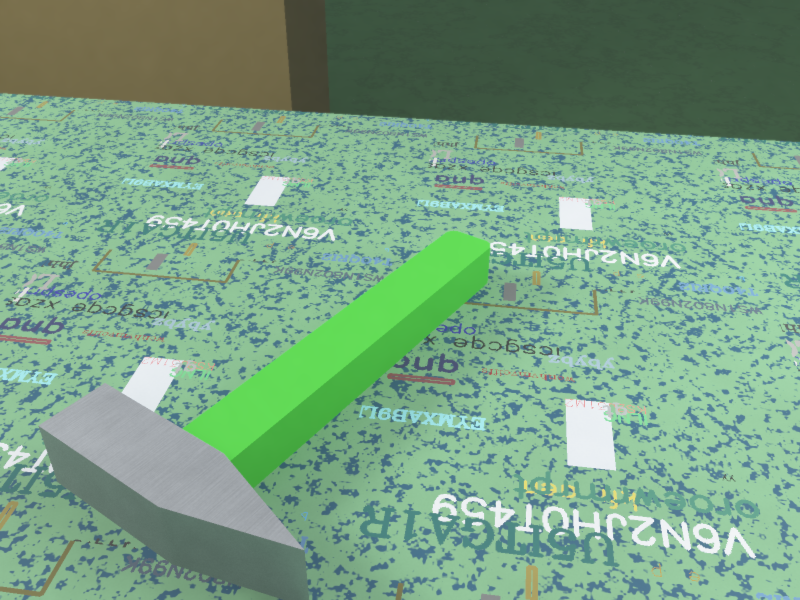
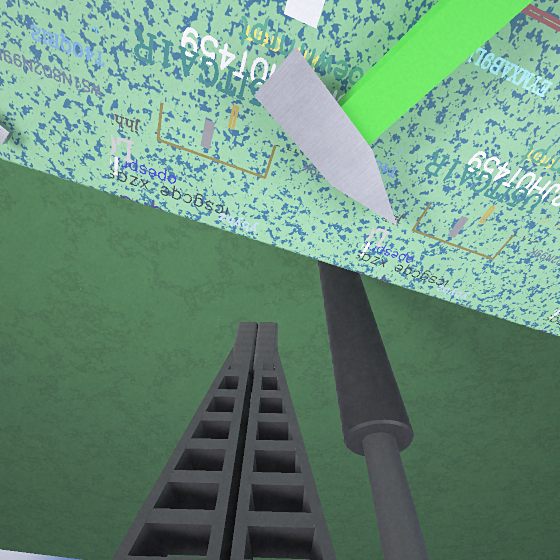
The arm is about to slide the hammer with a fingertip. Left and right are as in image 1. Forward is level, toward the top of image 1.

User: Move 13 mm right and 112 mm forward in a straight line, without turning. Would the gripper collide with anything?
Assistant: No
